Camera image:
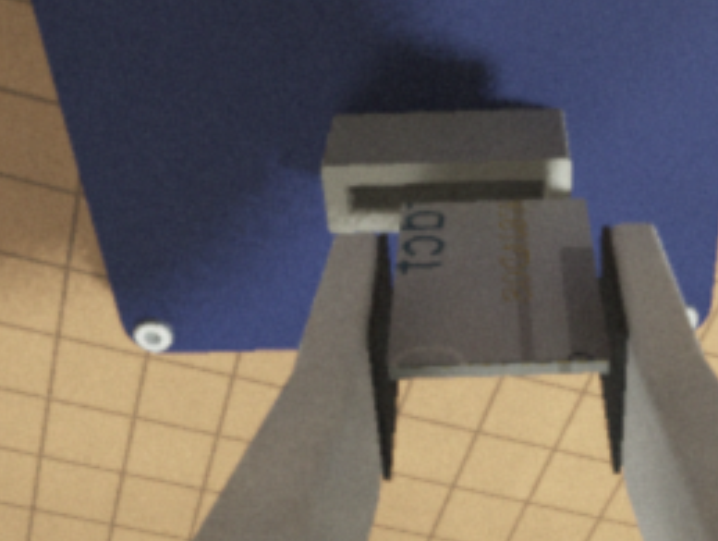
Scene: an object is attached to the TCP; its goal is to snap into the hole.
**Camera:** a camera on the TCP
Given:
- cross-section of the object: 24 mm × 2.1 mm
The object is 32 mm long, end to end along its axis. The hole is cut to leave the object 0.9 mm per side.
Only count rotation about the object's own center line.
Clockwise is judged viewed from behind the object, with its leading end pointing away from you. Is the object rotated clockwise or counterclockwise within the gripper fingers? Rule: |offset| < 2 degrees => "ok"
ok

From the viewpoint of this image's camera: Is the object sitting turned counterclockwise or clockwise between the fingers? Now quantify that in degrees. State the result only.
0 degrees
